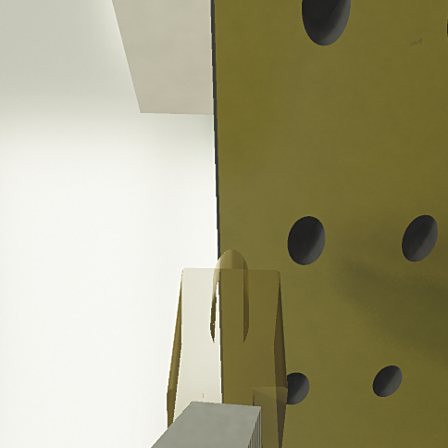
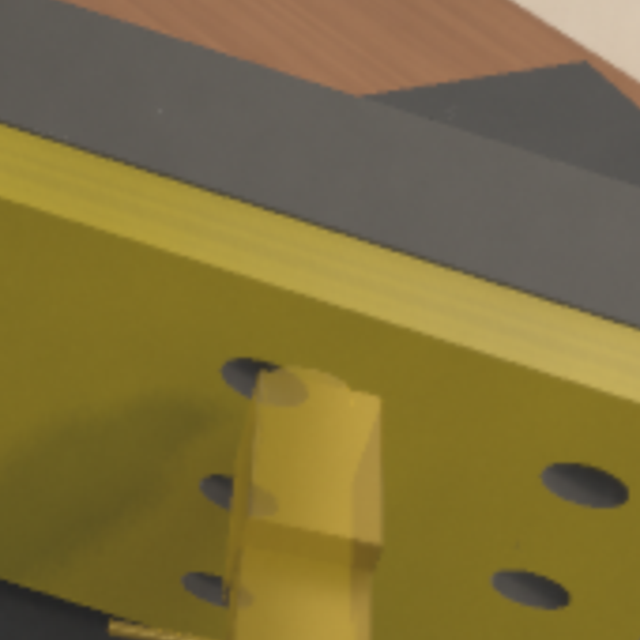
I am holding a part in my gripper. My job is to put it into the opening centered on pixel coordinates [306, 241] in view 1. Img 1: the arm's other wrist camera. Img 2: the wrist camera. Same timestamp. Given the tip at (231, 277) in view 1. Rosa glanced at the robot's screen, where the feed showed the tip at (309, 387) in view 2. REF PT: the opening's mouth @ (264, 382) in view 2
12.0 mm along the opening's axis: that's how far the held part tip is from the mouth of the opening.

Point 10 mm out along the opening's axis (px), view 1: (313, 292)
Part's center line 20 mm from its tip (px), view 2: (302, 531)
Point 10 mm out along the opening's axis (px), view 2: (240, 440)
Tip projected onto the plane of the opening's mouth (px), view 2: (335, 316)
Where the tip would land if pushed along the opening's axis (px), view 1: (229, 213)
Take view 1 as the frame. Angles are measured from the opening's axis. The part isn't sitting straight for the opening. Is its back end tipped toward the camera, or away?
Toward
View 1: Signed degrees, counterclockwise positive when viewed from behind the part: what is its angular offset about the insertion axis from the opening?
-2.5
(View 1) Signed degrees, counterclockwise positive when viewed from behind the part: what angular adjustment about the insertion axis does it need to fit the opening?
+2.5
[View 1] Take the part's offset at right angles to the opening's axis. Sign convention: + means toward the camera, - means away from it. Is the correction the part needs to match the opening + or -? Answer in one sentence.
The correction is -.
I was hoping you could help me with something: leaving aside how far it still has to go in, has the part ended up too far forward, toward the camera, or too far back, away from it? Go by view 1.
forward
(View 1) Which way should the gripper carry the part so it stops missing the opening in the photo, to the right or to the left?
It should carry it to the right.
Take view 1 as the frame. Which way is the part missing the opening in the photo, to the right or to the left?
It's missing it to the left.
